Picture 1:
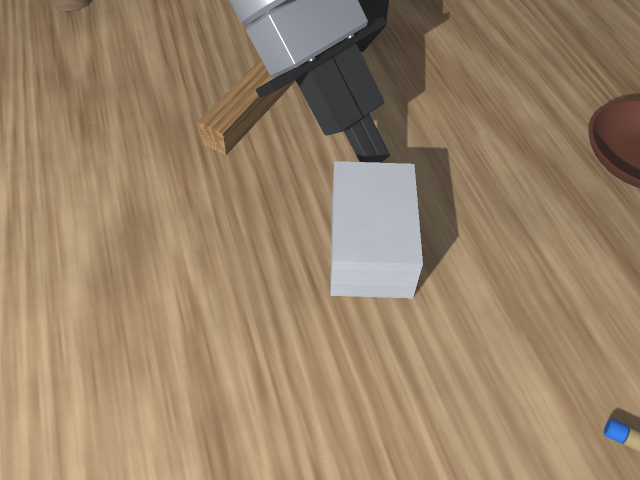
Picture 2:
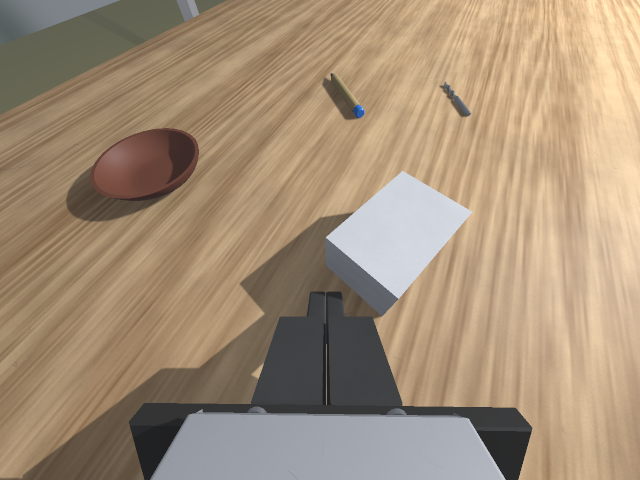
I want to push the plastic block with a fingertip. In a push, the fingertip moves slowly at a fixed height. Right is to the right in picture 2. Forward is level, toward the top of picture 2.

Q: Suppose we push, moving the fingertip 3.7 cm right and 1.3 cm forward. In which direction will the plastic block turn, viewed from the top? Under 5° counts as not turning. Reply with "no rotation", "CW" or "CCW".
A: CCW

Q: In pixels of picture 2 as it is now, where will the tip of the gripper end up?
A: [385, 279]

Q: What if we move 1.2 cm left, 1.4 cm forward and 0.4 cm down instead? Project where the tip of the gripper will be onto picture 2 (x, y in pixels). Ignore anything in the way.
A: [306, 280]

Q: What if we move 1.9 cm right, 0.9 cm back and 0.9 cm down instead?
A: [356, 317]

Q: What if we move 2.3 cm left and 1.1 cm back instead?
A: [285, 318]
